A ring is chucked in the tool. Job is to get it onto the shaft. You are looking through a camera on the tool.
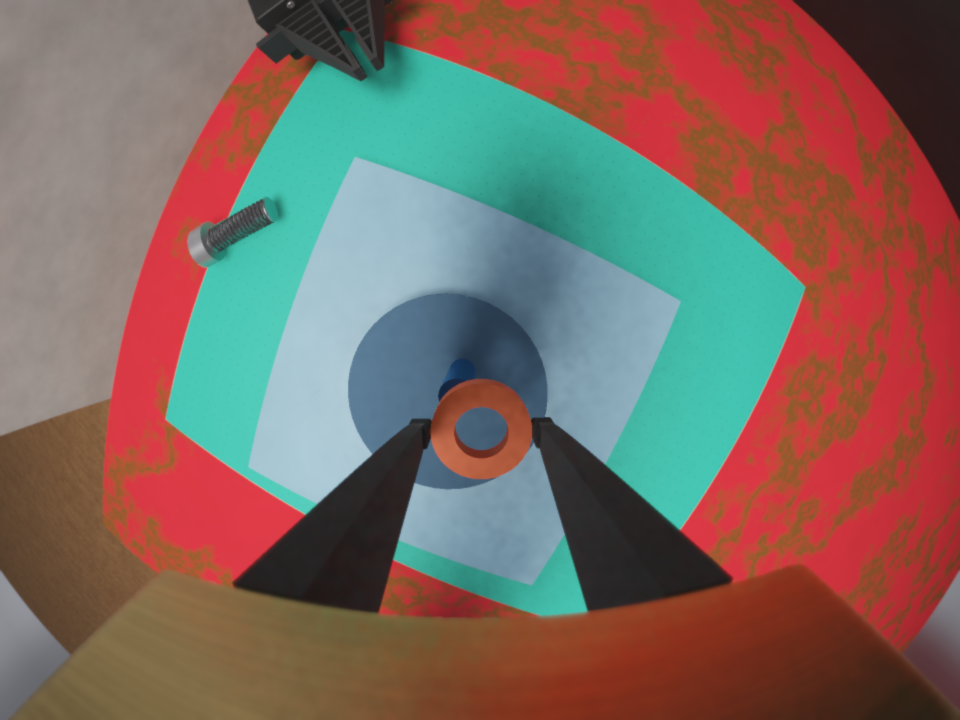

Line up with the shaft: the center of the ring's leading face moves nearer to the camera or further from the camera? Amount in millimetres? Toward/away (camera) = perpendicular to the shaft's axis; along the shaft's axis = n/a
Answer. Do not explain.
10 mm nearer
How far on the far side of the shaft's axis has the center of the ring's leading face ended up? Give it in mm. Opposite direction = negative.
10
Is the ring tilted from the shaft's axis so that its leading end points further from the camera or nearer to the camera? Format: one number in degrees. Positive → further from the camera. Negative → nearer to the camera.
0
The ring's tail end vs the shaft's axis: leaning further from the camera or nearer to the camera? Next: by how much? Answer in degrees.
0°
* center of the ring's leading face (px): (481, 426)
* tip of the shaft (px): (456, 396)
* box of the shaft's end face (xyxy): [438, 378, 474, 413]
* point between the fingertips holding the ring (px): (481, 427)
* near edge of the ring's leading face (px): (486, 379)
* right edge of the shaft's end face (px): (474, 398)
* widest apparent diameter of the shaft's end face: 36 px
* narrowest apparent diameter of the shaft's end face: 35 px
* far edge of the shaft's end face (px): (454, 413)
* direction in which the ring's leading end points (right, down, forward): [0.00, -0.15, 0.99]
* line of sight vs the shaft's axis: 14°
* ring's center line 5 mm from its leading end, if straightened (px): (481, 429)
